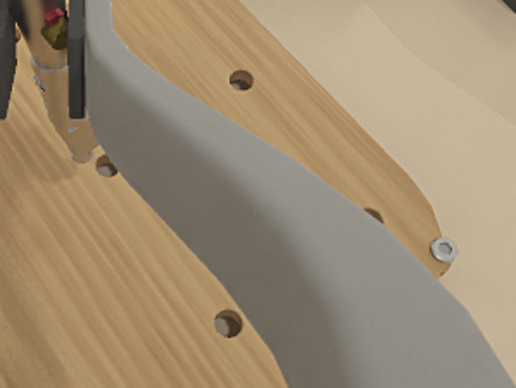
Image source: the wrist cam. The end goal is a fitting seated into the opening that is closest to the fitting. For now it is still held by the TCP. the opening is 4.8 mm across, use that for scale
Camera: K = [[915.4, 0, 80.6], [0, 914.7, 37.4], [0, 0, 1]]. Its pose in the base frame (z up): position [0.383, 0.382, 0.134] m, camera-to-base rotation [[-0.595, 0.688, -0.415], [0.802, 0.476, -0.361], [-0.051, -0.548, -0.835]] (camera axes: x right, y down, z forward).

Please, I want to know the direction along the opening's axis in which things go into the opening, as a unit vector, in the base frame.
[0.00, 0.00, -1.00]

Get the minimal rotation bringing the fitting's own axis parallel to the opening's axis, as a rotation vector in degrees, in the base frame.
[-4, -3, 0]

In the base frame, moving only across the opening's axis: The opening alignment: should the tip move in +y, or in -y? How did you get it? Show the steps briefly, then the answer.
Move right ≈ 4.5 mm, along [-0.65, 0.76, 0.00]
Move away from the camera ≈ 2.3 mm, along [-0.76, -0.65, 0.00]
y: 4.5 × 0.76 + 2.3 × -0.65 = 1.9 mm
So: +y

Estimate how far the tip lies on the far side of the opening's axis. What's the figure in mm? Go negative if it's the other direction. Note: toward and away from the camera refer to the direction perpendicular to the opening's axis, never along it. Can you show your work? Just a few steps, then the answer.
Tip at (82, 153), opening at (107, 165)
Gap along the axis ≈ 10.4 mm
Pushed straight in, it lands at (85, 178)
Its miss has a component of 11.1 px toward the camera
Scale that way ≈ 4.85 px/mm
Offset = 11.1 / 4.85 = 2.3 mm
So: -2.3

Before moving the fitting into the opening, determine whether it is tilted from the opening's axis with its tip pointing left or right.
right

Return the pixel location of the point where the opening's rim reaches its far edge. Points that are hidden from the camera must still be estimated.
(106, 153)

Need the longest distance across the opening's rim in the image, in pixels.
25 px

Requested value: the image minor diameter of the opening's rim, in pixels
23 px

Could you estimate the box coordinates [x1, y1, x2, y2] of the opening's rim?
[95, 153, 120, 176]

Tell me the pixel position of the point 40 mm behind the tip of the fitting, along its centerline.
(45, 30)

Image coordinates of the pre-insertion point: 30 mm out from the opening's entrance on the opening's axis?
(103, 85)

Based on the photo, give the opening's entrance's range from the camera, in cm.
17.5 cm

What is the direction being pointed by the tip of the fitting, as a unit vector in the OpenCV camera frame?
[0.13, 0.55, 0.83]

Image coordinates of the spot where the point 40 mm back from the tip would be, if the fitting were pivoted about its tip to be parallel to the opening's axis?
(68, 29)

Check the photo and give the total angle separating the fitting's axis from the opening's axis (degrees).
5°

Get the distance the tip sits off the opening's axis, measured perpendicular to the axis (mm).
5.0 mm
